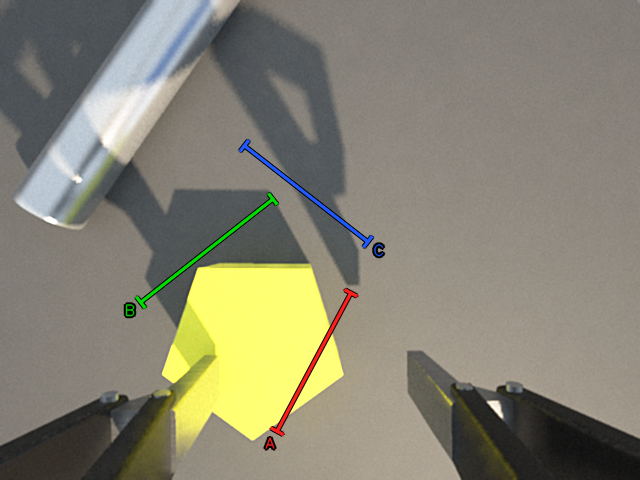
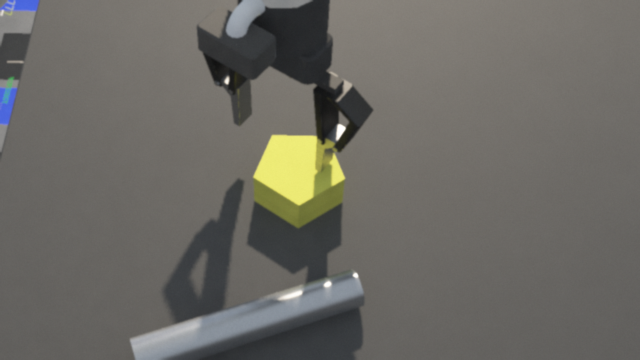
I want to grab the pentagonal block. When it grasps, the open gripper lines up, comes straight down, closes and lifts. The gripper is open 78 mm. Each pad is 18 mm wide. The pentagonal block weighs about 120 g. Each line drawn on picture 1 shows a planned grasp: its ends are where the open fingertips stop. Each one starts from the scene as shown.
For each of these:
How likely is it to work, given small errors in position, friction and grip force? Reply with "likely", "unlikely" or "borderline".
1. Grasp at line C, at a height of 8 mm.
unlikely
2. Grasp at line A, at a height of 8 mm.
unlikely
